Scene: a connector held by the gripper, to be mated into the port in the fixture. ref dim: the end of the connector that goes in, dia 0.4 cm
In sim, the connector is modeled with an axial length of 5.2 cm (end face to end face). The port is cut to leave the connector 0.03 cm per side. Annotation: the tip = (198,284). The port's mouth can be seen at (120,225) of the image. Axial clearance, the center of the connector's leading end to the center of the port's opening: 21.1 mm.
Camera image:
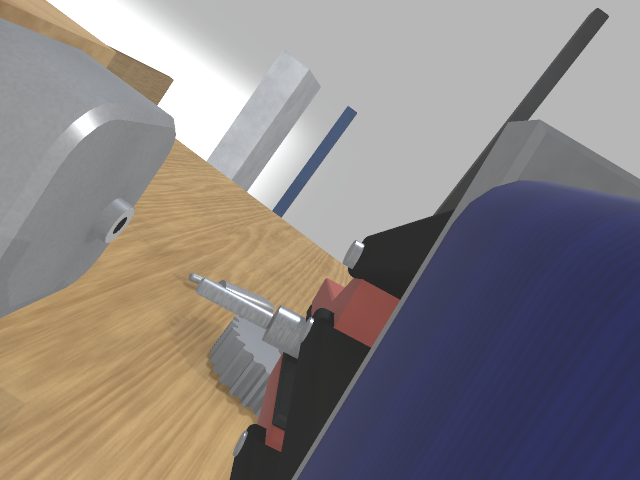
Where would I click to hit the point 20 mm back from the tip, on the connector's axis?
(279,326)
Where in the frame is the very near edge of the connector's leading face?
(198,284)
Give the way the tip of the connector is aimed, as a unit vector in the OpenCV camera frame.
[-0.87, -0.48, -0.09]
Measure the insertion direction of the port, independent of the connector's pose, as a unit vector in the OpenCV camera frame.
[-0.81, -0.59, -0.05]
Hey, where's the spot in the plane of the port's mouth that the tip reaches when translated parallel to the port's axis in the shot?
(119,227)
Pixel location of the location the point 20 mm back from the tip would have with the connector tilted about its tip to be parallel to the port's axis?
(273,337)
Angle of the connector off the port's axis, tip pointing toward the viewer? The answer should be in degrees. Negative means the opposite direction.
1
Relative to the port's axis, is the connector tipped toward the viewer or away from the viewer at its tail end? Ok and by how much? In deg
away, 1 deg
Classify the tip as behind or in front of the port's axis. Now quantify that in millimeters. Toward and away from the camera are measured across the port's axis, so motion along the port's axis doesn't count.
behind, 0.5 mm
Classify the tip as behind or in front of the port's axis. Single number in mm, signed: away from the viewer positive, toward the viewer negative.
0.5
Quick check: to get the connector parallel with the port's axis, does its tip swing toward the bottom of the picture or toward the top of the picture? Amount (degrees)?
up, 8 deg
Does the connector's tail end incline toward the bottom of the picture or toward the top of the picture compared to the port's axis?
up
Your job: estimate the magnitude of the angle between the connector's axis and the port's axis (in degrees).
8 deg
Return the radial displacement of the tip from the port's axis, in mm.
0.6 mm
